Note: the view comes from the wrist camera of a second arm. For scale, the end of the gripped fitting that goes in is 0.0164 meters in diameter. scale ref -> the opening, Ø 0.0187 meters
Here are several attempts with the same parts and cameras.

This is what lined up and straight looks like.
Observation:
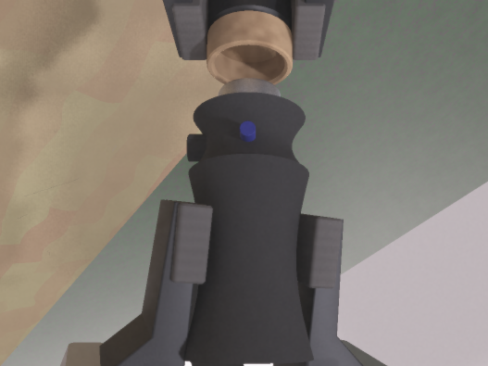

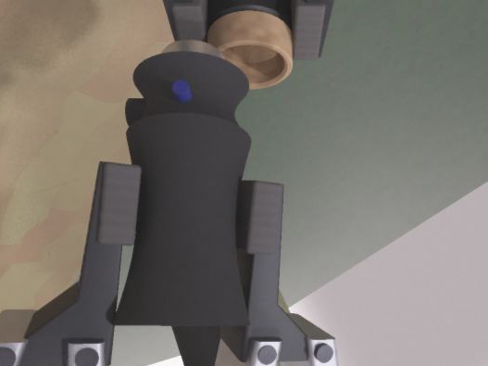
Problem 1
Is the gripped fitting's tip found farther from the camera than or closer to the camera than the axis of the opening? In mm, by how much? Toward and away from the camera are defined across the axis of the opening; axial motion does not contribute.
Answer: 3.1 mm closer

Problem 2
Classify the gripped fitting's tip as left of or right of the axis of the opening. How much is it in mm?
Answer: 14.7 mm left

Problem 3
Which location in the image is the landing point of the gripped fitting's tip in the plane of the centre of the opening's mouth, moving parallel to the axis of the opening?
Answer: [193, 58]

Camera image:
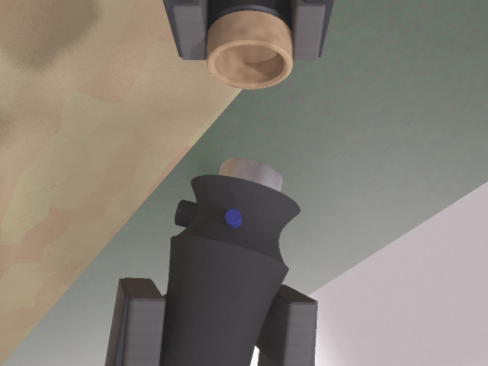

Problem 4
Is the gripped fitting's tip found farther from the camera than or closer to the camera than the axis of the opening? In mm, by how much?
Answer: 3.8 mm farther

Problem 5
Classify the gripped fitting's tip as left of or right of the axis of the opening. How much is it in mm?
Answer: 0.9 mm right

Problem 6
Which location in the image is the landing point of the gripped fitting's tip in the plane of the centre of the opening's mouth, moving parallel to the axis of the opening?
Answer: [253, 75]
